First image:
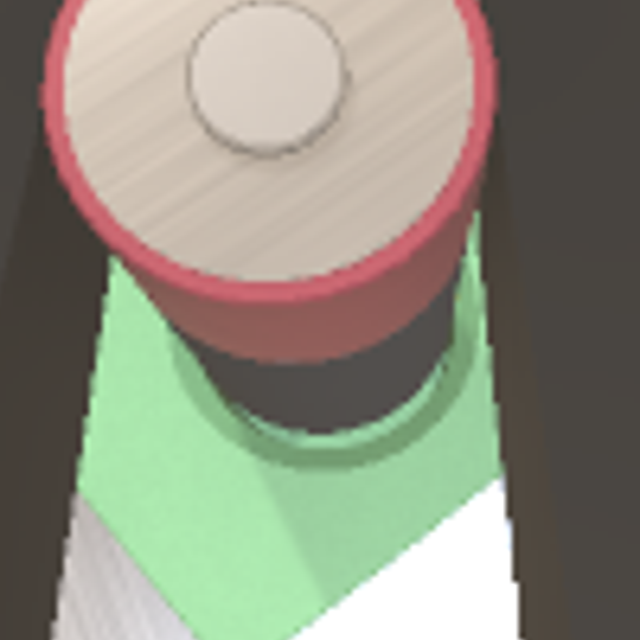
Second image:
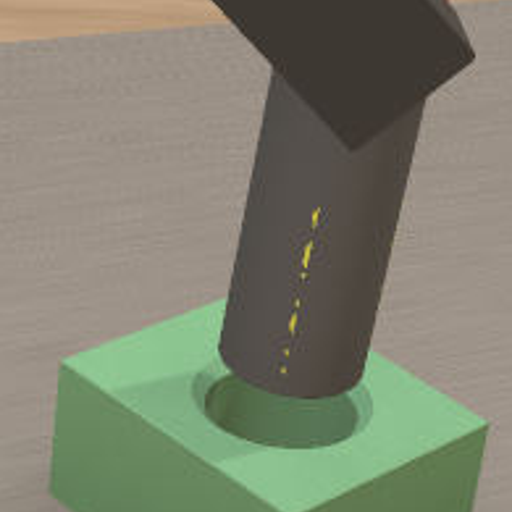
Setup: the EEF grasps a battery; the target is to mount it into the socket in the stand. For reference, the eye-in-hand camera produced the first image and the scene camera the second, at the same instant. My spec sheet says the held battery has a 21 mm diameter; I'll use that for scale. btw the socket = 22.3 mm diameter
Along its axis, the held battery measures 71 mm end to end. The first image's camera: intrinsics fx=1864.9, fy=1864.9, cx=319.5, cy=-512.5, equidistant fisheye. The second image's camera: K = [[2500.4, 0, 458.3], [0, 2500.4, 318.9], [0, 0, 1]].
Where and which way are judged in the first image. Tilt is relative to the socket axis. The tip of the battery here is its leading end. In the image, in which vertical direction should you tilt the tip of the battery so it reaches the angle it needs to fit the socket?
Up

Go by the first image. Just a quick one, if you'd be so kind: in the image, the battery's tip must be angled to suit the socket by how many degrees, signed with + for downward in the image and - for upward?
-3°
